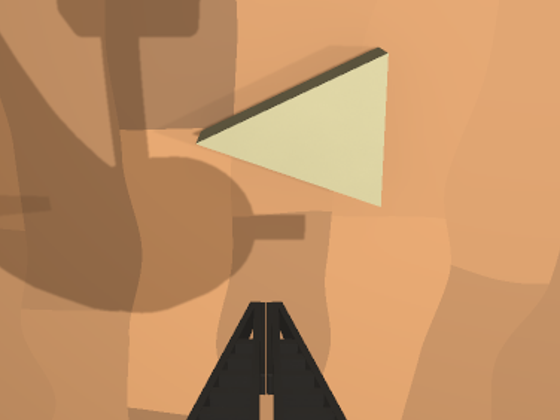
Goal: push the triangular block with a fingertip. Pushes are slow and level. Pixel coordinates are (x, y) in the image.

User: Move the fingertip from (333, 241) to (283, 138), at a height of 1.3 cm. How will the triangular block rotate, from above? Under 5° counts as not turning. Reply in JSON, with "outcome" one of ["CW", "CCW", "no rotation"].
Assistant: {"outcome": "CW"}
